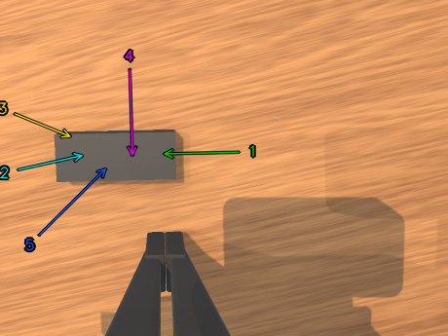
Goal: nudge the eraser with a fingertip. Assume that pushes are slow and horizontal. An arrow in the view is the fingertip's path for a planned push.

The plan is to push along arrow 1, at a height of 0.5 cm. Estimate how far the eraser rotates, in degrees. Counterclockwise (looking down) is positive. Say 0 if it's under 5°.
0
